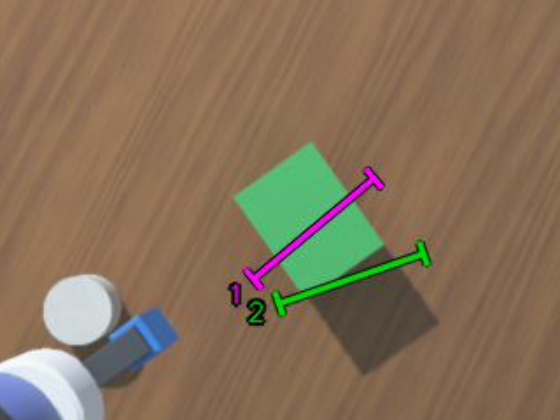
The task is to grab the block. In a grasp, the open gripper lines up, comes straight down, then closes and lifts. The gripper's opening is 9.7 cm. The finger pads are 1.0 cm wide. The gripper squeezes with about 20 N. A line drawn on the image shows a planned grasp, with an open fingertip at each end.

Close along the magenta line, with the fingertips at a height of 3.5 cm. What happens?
It's held firmly, and lifts cleanly.
